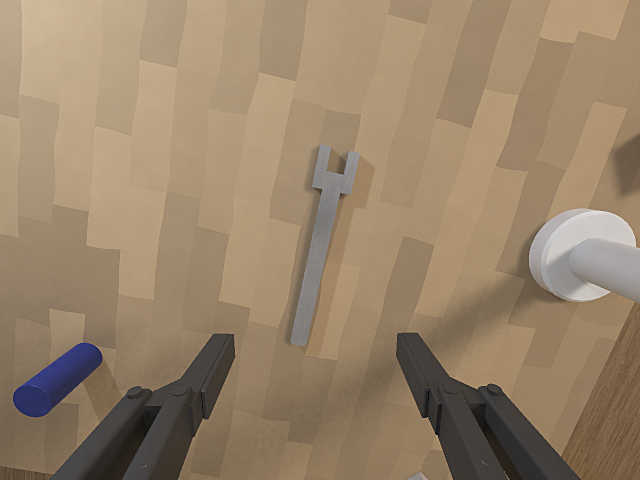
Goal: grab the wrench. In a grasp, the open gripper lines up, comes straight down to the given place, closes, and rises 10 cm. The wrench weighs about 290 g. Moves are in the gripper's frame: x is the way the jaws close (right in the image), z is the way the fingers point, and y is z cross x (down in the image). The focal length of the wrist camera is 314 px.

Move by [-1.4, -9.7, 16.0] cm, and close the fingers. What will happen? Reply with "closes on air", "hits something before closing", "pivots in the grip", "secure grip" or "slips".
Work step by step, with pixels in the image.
Open fingertips: [258, 151] and [343, 151]
Their height above the table: 0.6 cm
Way in: a finger hits the wrench at [347, 157].
Answer: hits something before closing
